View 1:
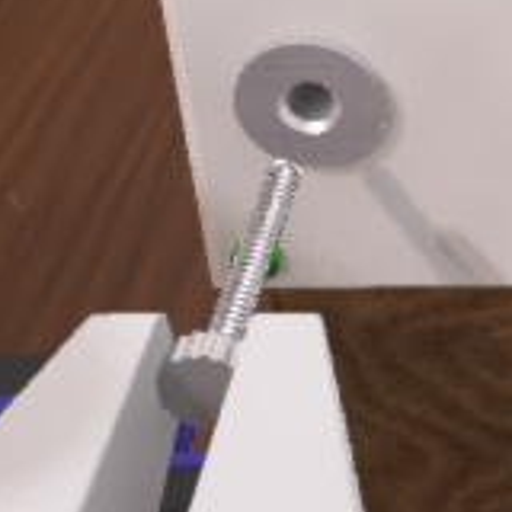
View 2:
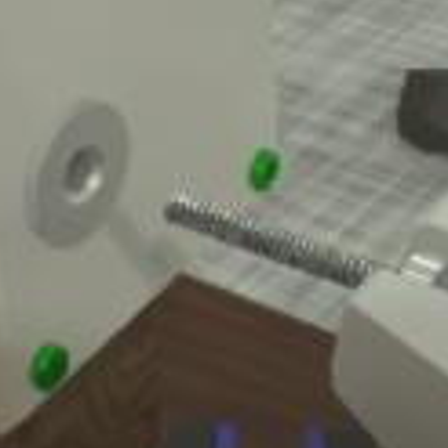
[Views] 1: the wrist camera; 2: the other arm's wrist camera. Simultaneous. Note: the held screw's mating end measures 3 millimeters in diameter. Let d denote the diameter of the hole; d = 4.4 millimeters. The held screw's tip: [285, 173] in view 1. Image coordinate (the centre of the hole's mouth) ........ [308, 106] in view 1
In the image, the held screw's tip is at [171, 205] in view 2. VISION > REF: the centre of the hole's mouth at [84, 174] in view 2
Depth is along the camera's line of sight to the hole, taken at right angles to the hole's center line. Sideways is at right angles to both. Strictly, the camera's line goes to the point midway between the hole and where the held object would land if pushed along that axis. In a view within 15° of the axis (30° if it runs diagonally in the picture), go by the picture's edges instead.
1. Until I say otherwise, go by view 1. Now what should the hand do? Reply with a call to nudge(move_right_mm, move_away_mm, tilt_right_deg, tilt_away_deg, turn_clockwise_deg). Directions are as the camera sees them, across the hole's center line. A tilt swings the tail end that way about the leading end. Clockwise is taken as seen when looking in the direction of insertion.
nudge(0.0, 0.0, 1, 0, 0)
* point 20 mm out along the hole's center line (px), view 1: [257, 251]
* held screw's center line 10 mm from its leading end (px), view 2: [268, 241]
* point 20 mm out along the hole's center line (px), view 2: [271, 241]
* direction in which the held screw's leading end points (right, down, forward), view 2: [-0.80, -0.28, 0.52]
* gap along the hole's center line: 9.8 mm
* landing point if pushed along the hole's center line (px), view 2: [84, 174]
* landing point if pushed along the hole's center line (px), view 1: [308, 107]
